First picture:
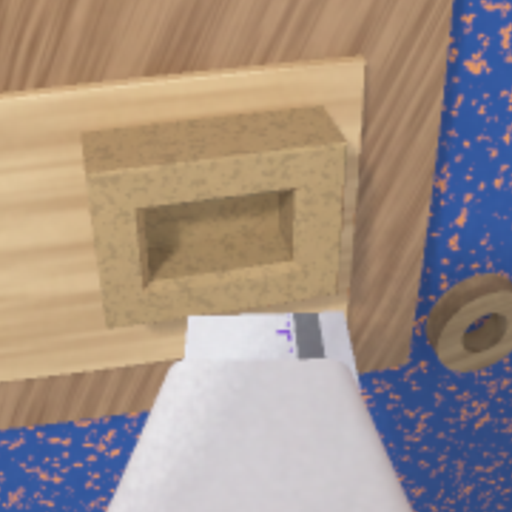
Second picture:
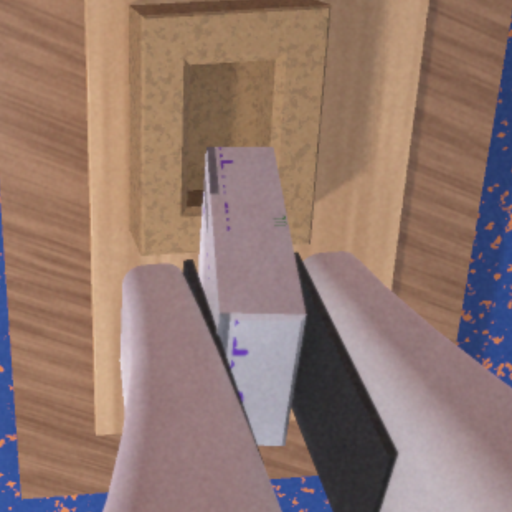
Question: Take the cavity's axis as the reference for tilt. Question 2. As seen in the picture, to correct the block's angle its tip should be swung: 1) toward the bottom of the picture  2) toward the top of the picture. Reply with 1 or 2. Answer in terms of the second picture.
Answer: 1
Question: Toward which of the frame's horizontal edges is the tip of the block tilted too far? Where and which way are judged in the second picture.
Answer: Toward the top edge
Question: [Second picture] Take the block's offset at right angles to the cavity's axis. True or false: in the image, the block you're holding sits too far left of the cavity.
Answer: True
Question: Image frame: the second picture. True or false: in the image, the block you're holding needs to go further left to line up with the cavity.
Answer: False
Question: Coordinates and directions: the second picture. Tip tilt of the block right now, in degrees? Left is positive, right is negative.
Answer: -9.5°
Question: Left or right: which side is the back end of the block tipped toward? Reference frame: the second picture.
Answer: Left
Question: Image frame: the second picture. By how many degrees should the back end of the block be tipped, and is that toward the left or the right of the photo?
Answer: 9.5°, toward the right.
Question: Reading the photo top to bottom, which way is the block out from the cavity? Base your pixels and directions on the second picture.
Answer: Toward the bottom
